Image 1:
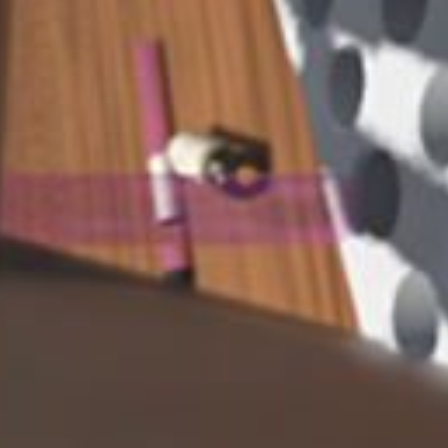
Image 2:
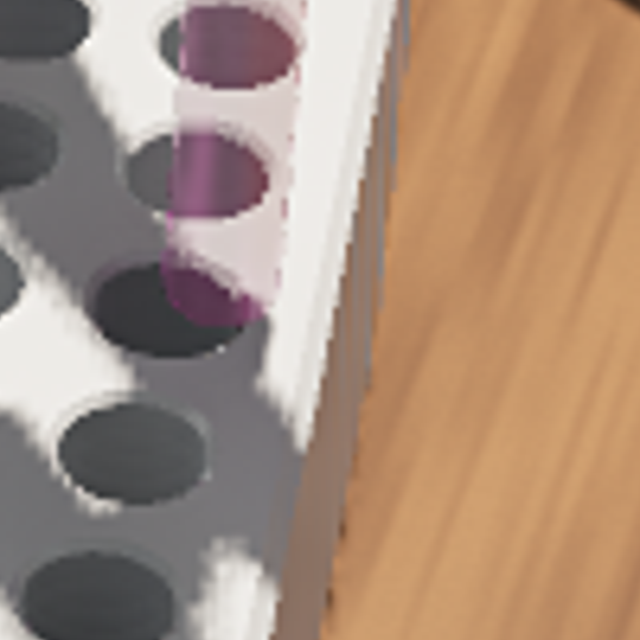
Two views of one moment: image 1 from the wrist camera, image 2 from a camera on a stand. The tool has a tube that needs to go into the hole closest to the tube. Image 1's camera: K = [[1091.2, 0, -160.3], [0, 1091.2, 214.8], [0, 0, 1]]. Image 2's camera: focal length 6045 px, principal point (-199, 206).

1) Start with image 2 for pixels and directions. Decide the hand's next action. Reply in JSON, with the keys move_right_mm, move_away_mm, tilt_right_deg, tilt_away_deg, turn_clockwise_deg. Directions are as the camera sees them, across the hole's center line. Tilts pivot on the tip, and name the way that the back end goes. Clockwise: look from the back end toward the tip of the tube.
{"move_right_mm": -3.9, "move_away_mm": 0.7, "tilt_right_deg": 0, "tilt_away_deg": 0, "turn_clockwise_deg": 0}
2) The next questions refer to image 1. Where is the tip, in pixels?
(342, 209)
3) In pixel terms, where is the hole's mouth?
(373, 195)
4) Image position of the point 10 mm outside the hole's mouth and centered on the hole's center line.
(288, 195)
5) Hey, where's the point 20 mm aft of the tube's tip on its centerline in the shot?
(176, 209)
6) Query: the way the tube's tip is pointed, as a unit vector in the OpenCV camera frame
[1.00, 0.00, 0.00]
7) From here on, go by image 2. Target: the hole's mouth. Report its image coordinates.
(166, 303)
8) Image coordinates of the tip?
(220, 293)
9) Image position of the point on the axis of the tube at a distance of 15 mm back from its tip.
(234, 133)
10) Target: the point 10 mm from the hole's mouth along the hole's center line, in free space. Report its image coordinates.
(174, 198)
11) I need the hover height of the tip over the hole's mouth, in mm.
2.0
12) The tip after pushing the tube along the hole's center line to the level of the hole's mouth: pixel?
(218, 313)
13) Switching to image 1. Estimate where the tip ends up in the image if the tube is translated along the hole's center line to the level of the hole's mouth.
(359, 209)
